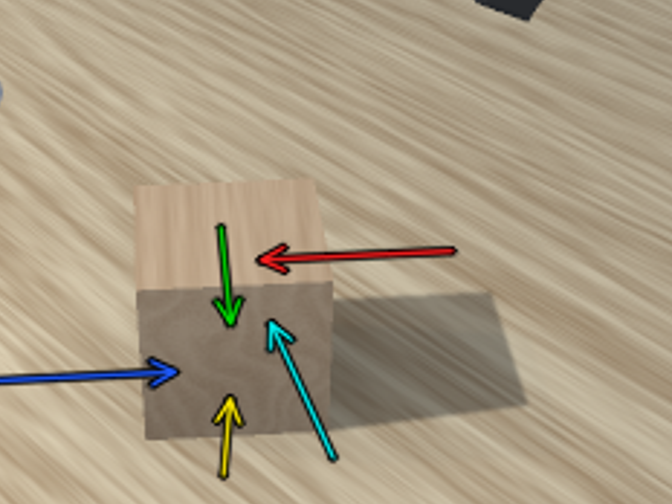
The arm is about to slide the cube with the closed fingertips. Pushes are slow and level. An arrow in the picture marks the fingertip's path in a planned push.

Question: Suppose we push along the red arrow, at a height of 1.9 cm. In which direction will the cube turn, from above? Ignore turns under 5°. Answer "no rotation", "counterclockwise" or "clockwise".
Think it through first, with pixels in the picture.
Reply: The push goes from (452, 251) to (261, 260).
In the picture, it goes mostly left.
The center of mass is at (230, 307).
The push's line passes above the center of mass.
Pushing left, above the center of mass, turns it counterclockwise.
Answer: counterclockwise
